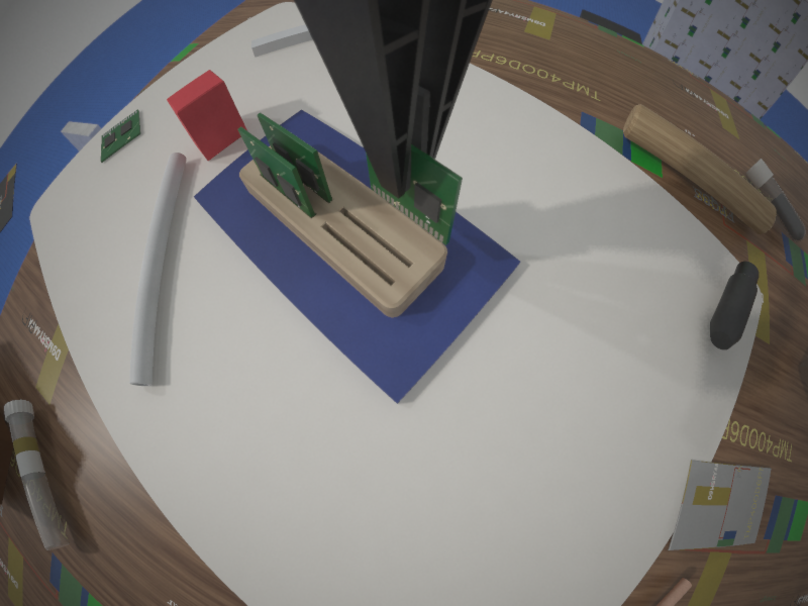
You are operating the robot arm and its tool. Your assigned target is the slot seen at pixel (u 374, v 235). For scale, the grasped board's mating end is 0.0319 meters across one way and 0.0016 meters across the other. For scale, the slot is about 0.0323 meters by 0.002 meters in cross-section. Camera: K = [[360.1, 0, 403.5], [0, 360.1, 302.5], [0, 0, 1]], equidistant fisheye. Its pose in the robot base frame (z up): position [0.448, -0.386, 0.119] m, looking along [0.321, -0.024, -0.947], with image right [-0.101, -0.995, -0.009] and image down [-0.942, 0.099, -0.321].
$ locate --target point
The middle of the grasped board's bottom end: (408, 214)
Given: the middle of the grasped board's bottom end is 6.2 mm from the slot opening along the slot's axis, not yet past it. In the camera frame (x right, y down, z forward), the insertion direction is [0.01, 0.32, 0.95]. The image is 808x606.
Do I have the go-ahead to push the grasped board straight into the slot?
Not yet. Shift the grasped board 11 mm to the left and 3 mm toward the viewer. Then guide it straight in.
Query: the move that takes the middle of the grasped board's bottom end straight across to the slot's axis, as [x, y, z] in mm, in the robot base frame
[-2.9, 11.5, 0.0]
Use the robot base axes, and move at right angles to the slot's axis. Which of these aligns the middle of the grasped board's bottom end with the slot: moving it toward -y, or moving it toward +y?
+y
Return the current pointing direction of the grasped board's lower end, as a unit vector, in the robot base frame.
[0.00, 0.00, -1.00]
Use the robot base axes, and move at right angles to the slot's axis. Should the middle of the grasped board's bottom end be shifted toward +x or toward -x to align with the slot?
-x
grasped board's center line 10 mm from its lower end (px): (408, 196)
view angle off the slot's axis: 30 degrees
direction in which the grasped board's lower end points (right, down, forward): [0.01, 0.33, 0.95]
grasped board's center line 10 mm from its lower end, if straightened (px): (408, 196)
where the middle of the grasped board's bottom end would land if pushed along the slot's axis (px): (408, 224)
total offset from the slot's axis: 12 mm
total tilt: 0 degrees
